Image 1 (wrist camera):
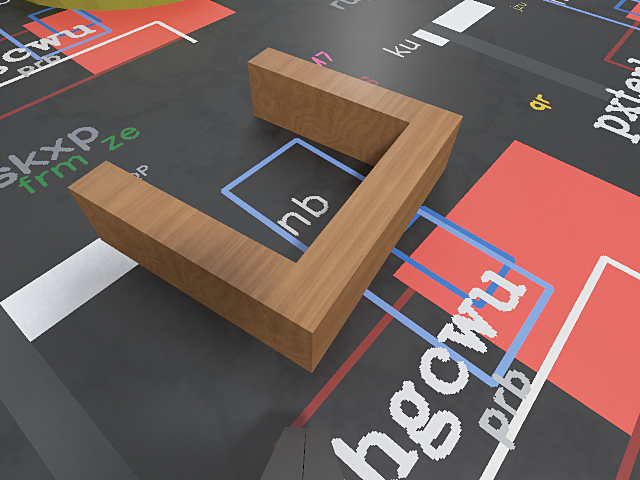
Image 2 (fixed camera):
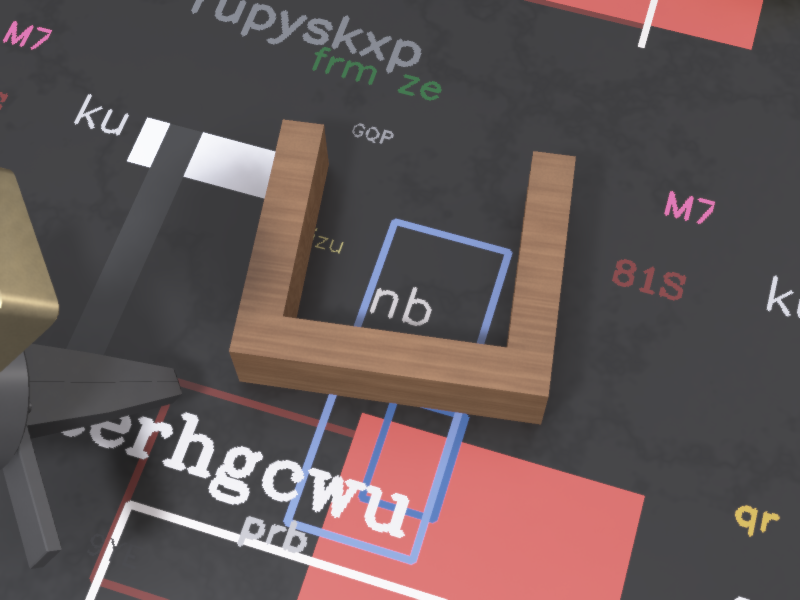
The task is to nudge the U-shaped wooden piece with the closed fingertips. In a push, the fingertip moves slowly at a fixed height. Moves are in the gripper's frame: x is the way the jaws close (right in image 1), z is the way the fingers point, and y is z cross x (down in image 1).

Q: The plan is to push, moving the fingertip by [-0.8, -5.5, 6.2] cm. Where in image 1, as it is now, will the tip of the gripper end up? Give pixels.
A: [295, 221]

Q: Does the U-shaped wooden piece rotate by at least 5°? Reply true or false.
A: false

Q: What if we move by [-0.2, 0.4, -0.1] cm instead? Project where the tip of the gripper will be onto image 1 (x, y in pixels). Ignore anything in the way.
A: [297, 450]
